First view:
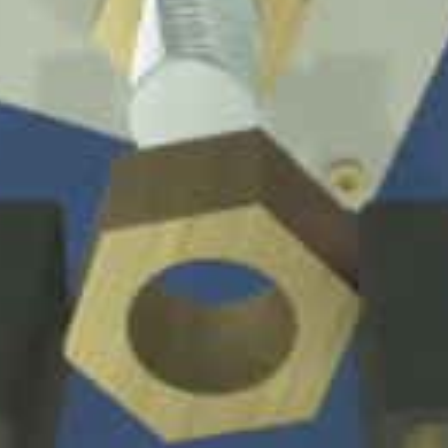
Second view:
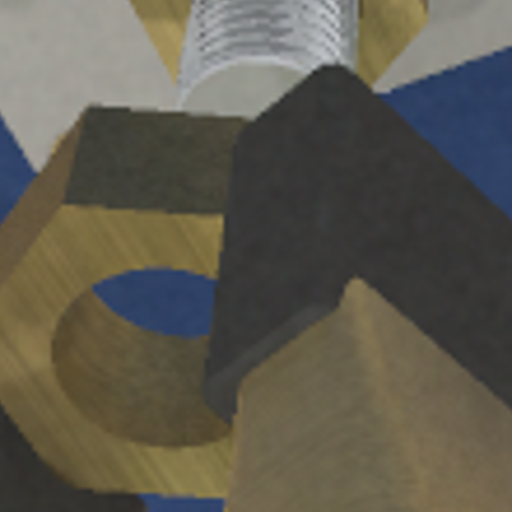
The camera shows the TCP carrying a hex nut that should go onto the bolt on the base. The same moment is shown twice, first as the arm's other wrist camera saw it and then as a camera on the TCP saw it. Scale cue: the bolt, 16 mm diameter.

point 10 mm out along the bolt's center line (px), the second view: (254, 200)
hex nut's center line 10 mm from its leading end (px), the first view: (213, 303)
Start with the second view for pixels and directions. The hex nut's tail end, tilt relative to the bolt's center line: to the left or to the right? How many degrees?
0.0°
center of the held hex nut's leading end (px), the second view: (183, 252)
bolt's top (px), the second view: (261, 136)
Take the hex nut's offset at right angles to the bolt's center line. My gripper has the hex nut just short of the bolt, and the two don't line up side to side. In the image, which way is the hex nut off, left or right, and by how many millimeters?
Left, 5.0 mm
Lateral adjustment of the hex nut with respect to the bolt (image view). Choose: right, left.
Right
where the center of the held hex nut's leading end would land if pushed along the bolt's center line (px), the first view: (221, 146)
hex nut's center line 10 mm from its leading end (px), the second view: (170, 330)
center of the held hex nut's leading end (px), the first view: (216, 240)
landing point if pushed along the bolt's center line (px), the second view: (202, 131)
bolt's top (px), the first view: (191, 118)
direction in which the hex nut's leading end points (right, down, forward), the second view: [-0.01, -0.56, 0.83]
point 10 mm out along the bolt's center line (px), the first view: (187, 167)
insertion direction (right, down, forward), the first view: [0.00, -0.38, 0.92]
